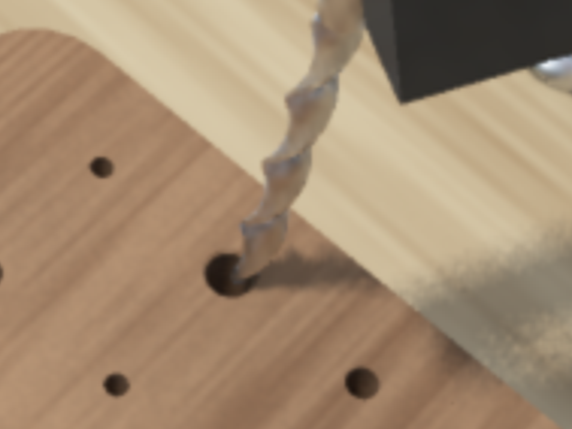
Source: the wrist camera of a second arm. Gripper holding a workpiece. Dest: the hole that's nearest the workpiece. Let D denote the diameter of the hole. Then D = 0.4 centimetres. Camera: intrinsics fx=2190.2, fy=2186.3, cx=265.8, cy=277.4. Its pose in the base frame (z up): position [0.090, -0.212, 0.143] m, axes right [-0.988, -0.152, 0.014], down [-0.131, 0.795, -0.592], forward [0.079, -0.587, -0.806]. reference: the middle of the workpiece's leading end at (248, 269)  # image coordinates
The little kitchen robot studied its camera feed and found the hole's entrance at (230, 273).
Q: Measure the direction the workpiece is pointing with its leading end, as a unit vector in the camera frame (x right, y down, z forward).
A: [-0.18, 0.47, 0.87]
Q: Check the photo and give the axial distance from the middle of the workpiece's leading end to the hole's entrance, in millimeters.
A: 0 mm
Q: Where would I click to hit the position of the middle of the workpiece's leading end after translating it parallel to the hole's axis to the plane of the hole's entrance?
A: (247, 269)
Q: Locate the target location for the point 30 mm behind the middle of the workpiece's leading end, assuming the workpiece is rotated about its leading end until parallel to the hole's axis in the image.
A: (326, 57)
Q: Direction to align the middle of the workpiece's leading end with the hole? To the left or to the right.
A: left
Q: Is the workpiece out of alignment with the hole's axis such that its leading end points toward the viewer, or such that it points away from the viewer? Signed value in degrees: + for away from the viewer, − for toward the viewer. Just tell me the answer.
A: 0
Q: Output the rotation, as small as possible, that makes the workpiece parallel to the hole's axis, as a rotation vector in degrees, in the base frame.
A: [0, 0, 0]
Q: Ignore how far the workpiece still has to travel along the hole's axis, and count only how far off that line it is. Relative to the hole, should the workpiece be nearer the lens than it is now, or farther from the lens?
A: Nearer
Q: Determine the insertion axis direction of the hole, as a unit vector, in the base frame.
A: [0.19, -0.11, -0.98]
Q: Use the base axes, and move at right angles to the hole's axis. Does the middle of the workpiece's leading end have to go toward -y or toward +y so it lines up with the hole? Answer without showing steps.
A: +y
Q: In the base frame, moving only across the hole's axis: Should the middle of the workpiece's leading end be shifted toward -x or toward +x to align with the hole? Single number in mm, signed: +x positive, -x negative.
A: 1
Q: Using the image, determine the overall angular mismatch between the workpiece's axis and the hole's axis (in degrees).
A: 0°
